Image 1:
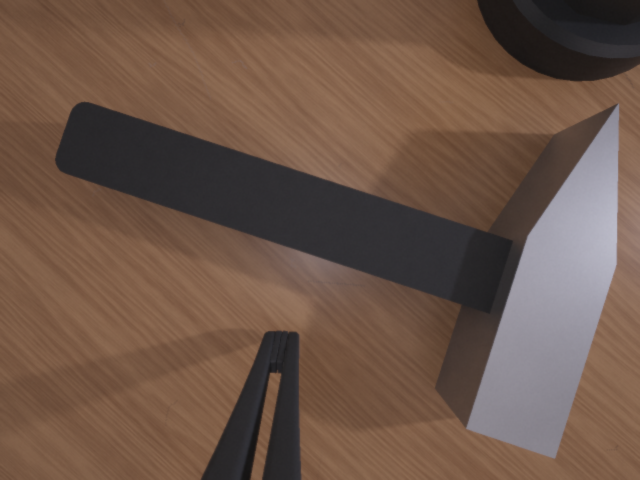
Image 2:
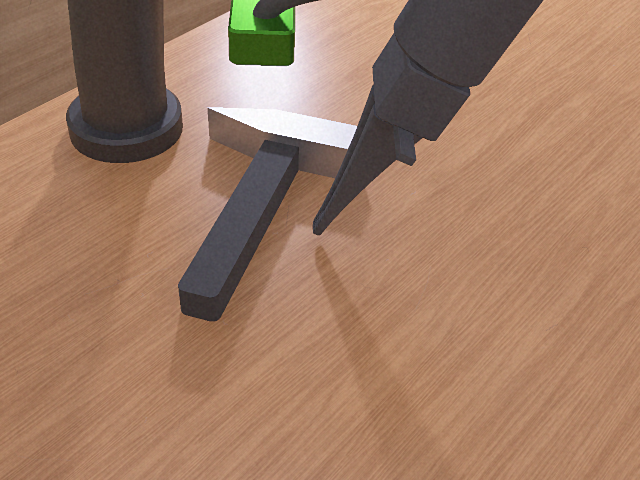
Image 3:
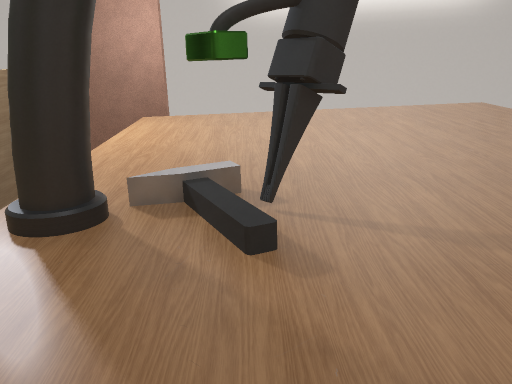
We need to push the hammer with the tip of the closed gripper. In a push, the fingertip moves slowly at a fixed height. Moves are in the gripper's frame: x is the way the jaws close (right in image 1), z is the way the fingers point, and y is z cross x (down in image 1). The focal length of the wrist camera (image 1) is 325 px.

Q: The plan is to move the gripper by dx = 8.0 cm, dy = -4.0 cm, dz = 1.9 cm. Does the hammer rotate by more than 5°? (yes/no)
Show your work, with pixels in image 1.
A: The push goes from (282, 335) to (486, 230).
In image 1, it goes mostly right.
The center of mass is at (504, 290). Projected to the push's height, it's at (494, 287).
The push's line passes above the center of mass.
Pushing right, above the center of mass, turns it clockwise.
Answer: yes
